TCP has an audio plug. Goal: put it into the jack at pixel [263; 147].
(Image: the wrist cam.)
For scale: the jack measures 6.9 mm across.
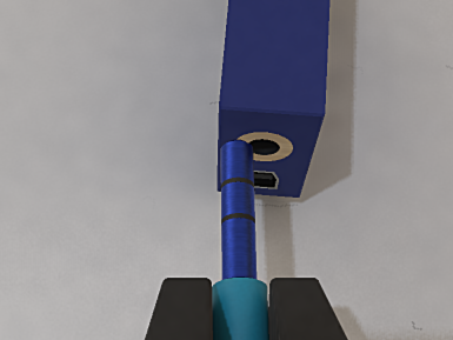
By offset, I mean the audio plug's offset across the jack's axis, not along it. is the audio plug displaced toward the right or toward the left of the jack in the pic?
toward the left

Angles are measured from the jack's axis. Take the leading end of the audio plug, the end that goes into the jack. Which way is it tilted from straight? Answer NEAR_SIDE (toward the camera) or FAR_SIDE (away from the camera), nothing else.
FAR_SIDE

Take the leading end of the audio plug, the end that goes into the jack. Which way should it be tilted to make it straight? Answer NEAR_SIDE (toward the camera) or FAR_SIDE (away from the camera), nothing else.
NEAR_SIDE

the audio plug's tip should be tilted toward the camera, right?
yes

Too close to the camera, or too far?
Too close.

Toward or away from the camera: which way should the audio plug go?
Away from the camera

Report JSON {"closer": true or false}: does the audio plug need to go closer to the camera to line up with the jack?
{"closer": false}

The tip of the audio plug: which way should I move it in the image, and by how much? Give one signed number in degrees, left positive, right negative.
-5°

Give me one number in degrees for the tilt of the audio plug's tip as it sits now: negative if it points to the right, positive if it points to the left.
+5°

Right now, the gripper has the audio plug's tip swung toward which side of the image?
Left
